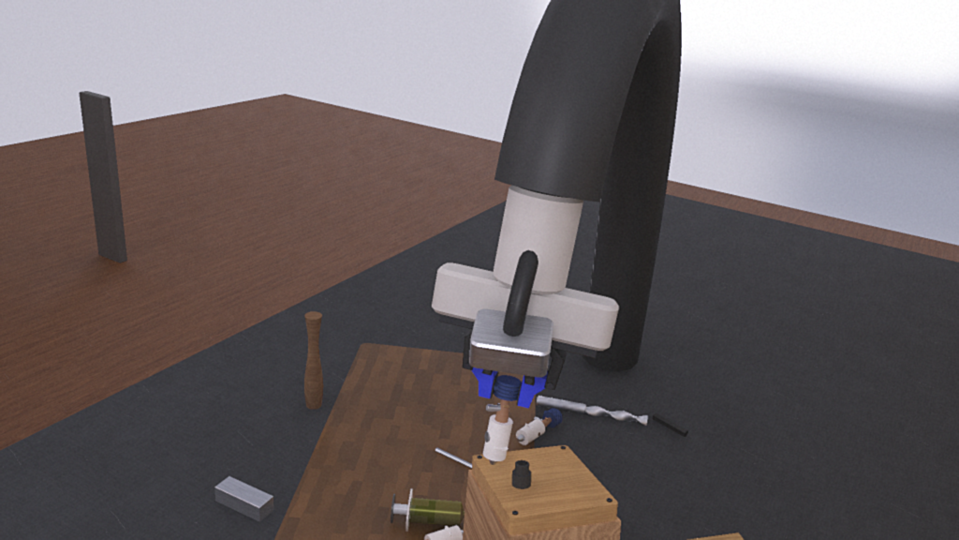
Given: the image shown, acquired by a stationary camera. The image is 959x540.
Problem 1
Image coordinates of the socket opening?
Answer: [522, 463]

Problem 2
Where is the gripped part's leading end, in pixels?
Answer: [492, 463]

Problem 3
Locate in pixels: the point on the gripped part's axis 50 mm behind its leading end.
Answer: [504, 403]

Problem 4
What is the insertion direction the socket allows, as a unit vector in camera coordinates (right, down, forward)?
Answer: [-0.03, 0.97, 0.23]

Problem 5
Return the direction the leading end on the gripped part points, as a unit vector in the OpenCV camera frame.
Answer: [-0.17, 0.95, 0.25]

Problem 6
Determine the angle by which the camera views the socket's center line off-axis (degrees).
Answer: 63 degrees

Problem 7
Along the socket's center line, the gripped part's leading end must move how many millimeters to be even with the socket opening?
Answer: 9.0 mm

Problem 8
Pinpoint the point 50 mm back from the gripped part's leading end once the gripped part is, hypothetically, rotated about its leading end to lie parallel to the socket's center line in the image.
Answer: [494, 401]

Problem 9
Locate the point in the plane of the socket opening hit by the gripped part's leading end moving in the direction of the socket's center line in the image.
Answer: [492, 474]

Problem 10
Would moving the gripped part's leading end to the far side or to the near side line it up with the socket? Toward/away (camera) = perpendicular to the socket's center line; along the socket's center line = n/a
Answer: Far side

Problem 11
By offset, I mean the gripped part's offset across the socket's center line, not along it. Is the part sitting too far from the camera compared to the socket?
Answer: No

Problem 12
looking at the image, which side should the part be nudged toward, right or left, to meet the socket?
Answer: right

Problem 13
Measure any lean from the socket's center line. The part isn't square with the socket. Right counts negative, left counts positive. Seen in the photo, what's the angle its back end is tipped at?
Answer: -9°

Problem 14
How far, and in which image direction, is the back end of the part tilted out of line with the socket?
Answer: 9° to the right
